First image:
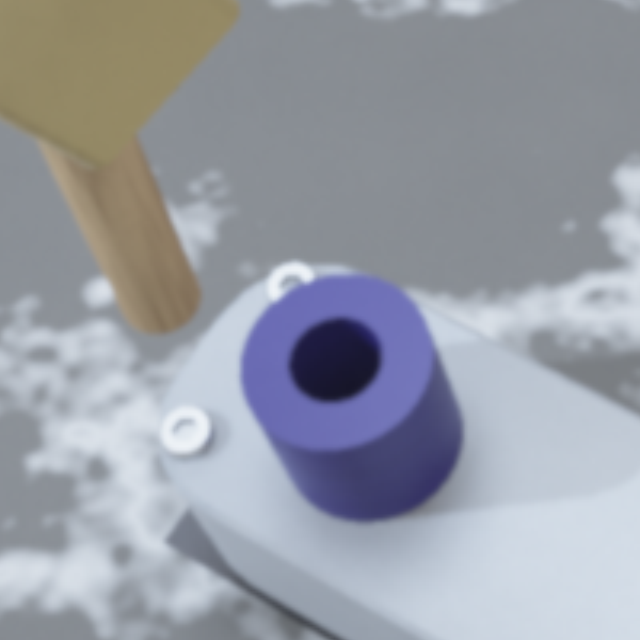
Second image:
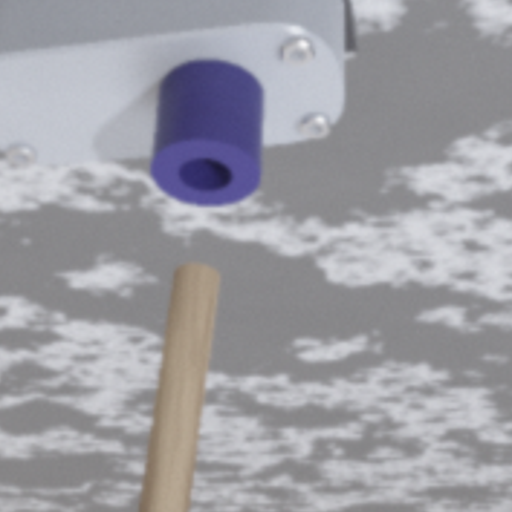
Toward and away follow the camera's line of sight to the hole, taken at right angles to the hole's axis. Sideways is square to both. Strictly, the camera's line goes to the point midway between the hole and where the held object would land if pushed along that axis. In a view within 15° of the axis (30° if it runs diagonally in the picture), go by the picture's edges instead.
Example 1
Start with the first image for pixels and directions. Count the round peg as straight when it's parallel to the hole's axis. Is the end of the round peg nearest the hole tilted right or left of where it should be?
left

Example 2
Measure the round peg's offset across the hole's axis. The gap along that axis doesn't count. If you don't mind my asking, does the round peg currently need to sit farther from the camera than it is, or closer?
farther

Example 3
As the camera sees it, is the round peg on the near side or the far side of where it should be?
the near side

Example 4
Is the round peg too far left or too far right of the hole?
left

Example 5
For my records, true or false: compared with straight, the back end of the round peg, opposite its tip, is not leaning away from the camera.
True

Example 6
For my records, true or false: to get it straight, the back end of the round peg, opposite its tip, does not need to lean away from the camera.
False
